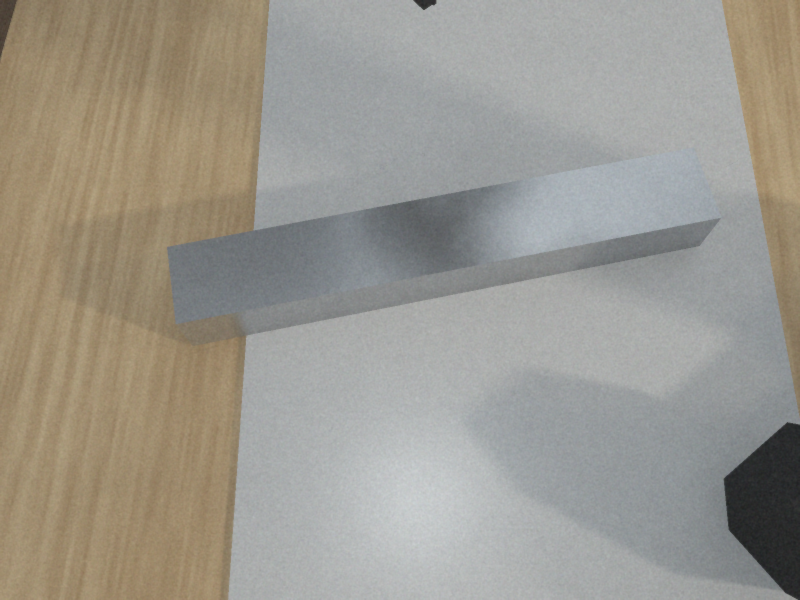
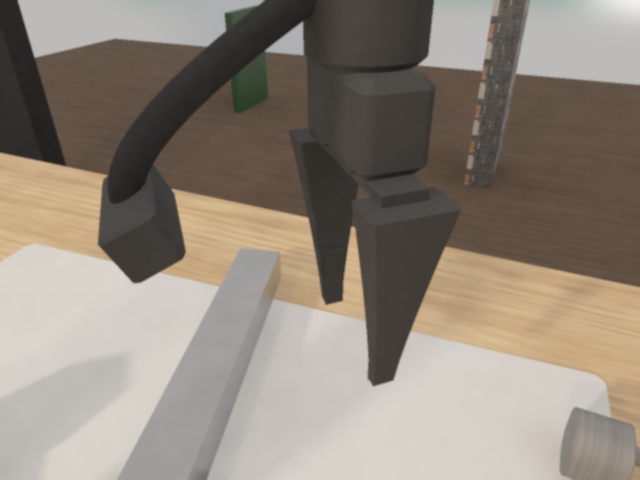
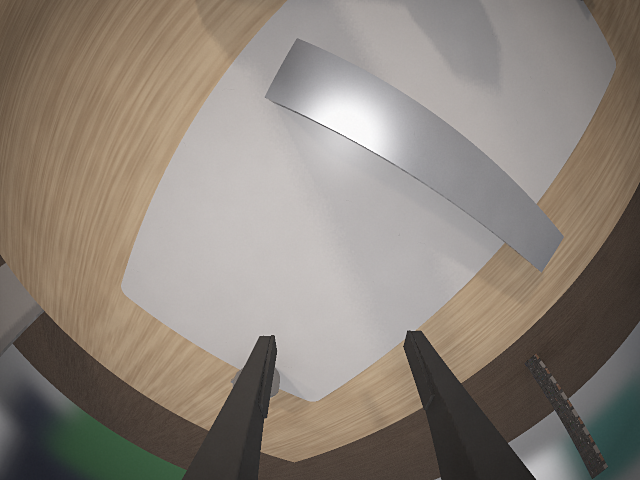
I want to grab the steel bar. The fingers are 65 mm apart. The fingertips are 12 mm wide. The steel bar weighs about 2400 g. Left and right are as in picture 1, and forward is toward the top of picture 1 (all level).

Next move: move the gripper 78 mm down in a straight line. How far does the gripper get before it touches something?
All the way
